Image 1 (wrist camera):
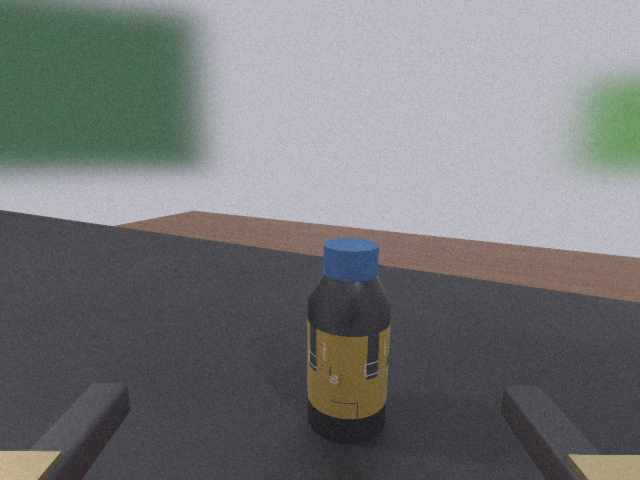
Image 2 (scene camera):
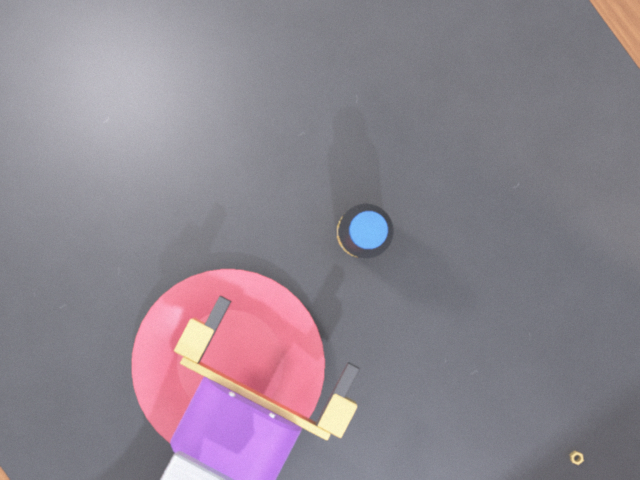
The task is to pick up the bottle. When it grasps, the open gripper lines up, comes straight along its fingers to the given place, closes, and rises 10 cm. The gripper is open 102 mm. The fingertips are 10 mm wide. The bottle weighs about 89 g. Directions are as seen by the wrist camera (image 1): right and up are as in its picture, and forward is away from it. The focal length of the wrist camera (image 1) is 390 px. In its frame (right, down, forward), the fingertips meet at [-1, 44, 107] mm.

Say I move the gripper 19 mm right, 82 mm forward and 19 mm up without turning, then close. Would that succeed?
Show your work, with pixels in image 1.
Open fingertips: [252, 289] and [463, 291]
Their height above the table: 80 mm
Way in: clear.
The fingers overlap it by 5 mm from their tips.
They meet a corner or a slope.
That's too steep for friction to hold.
Answer: No

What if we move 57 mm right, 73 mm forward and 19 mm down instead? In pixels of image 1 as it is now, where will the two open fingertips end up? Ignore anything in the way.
[330, 375] and [551, 377]

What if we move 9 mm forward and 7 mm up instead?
[143, 361] and [488, 364]
